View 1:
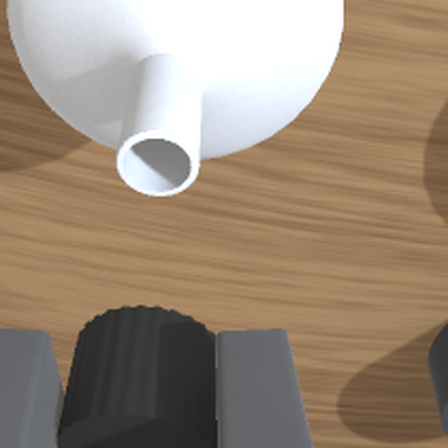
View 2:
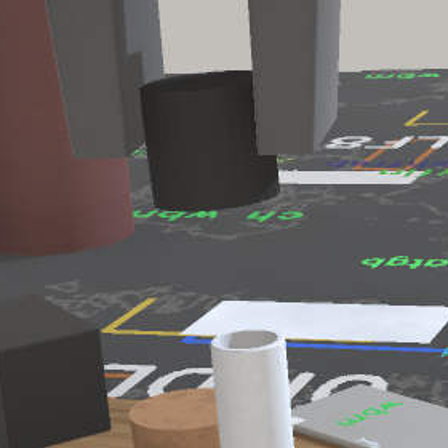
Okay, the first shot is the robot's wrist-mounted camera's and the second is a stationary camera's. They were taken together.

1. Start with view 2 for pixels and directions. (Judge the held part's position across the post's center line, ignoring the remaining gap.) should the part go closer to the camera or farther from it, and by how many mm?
farther from the camera, 9.7 mm

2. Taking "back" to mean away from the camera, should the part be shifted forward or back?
back

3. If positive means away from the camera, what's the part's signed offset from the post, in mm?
-9.7 mm

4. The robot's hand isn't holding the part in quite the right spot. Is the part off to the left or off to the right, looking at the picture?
It's off to the left.
